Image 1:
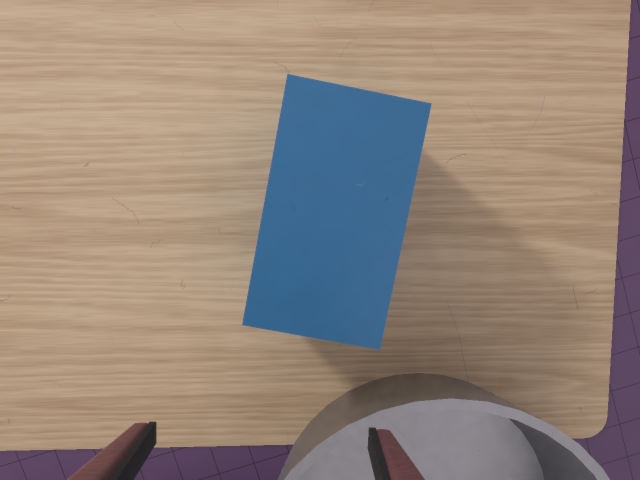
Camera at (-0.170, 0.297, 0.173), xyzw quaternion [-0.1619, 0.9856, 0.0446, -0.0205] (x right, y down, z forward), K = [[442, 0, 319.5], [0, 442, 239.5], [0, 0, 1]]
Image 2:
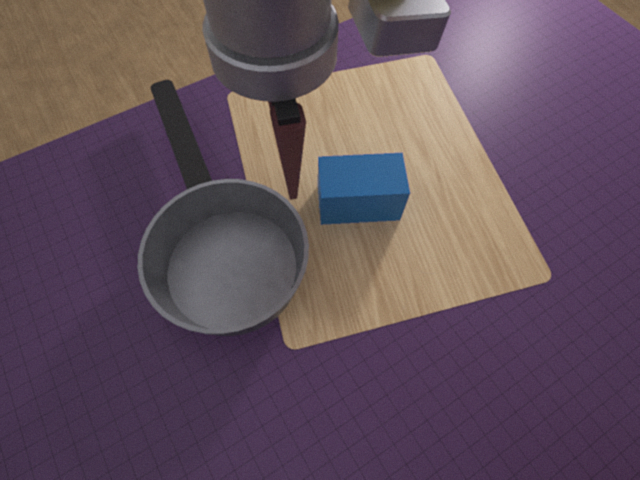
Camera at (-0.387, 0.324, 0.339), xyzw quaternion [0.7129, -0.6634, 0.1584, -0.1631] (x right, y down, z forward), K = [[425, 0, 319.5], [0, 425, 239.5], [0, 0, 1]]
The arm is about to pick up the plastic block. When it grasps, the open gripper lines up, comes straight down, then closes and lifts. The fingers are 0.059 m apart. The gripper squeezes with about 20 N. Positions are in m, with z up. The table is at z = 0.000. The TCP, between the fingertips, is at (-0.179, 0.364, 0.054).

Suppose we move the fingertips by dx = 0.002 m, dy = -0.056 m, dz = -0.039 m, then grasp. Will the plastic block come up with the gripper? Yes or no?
Yes

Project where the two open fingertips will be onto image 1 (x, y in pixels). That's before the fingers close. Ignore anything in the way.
(236, 228) and (400, 235)

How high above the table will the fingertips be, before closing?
0.015 m

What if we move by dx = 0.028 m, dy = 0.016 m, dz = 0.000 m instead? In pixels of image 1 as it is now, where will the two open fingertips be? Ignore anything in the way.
(41, 454) and (254, 460)
